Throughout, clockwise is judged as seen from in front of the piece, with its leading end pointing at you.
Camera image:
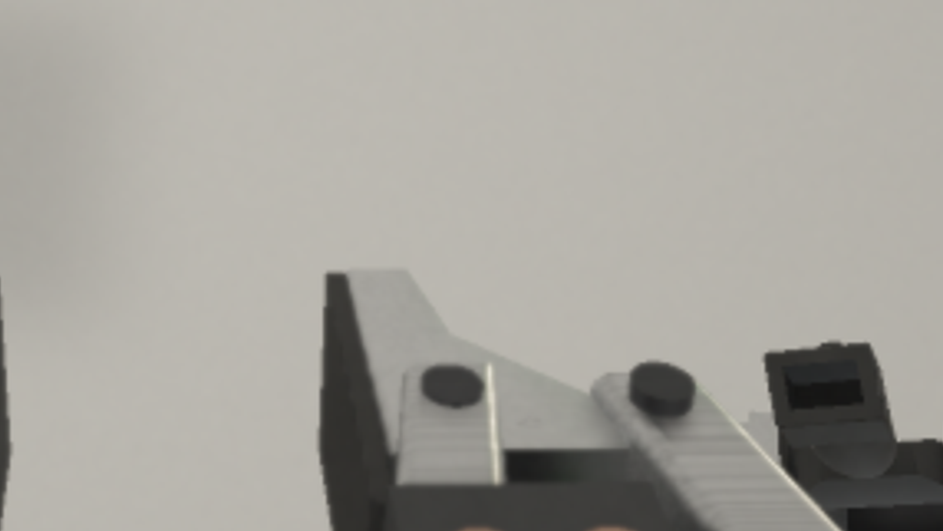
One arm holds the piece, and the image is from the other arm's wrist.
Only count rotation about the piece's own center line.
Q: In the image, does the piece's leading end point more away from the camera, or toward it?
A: Toward
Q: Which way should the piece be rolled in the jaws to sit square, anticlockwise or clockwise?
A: Clockwise
